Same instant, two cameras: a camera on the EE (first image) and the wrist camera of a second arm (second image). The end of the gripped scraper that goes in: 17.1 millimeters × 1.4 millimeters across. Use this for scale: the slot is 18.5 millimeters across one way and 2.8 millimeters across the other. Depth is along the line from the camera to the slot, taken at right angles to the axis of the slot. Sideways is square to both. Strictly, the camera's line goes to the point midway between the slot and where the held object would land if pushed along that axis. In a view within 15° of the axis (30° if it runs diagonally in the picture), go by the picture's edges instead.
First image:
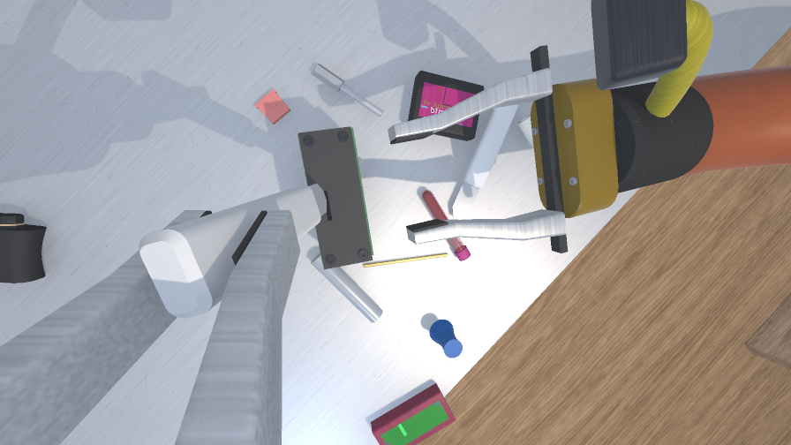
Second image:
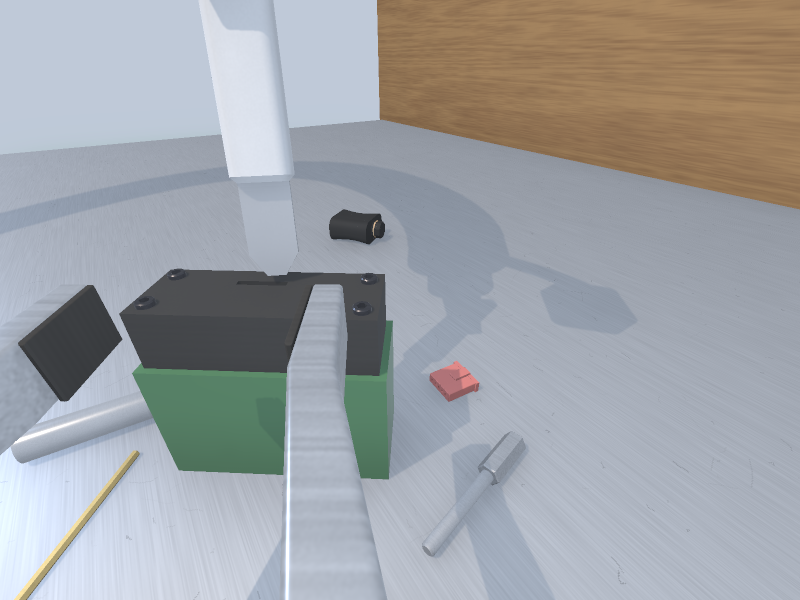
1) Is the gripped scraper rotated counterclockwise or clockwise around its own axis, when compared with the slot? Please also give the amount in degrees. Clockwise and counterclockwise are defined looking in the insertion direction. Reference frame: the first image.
Counterclockwise, 8 deg

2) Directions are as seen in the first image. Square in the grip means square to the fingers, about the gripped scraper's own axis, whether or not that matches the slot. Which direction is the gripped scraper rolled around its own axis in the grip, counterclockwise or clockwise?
Counterclockwise

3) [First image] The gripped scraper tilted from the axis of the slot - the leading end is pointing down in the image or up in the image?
Up

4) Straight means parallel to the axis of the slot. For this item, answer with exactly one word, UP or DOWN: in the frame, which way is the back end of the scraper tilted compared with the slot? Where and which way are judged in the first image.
DOWN

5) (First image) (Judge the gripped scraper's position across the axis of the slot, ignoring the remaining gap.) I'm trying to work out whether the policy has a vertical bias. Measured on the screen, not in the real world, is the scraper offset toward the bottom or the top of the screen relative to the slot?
Top

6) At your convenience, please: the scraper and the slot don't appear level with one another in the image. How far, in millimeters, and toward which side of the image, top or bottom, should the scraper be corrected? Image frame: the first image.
Toward the bottom, 5.9 mm

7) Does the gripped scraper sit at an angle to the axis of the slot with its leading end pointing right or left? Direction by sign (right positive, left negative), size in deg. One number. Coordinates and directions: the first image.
13

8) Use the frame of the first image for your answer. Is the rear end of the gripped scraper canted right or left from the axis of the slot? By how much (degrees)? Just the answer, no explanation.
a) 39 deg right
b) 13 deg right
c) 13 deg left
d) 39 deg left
c

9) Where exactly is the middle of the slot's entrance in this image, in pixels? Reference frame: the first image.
(327, 205)

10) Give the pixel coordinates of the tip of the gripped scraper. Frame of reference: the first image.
(324, 196)

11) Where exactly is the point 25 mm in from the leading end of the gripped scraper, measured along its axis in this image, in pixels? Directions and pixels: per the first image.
(311, 203)

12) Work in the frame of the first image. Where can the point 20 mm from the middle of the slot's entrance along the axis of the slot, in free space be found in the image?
(325, 208)

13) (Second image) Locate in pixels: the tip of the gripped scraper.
(277, 275)

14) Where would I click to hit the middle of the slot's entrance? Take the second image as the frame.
(262, 283)

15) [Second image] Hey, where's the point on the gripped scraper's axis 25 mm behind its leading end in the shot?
(266, 204)

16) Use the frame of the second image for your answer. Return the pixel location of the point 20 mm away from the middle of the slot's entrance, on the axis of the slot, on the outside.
(251, 231)

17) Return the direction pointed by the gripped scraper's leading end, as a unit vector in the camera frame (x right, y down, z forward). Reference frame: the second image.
[0.04, 0.95, 0.31]

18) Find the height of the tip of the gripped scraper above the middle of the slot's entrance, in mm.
3.2 mm

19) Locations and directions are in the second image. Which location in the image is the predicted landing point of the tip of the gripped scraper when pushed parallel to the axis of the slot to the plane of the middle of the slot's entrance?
(278, 282)

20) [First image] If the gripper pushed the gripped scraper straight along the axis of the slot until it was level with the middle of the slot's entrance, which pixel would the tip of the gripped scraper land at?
(324, 195)
